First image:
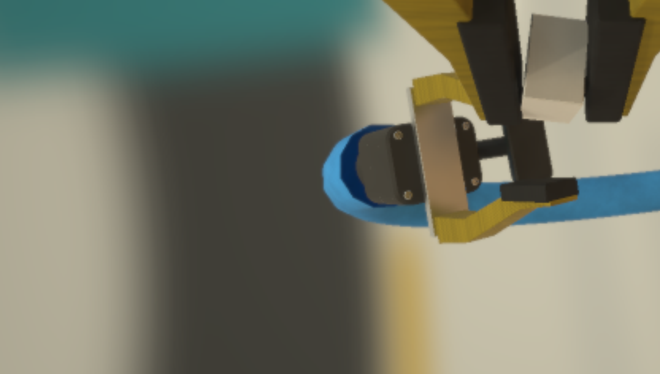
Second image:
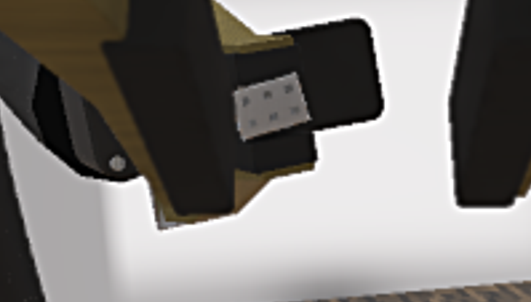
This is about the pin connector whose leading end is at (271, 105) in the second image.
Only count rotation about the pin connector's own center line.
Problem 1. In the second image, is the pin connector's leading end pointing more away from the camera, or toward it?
toward
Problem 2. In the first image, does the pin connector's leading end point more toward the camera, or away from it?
away
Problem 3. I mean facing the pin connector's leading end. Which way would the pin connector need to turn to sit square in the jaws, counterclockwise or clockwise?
clockwise
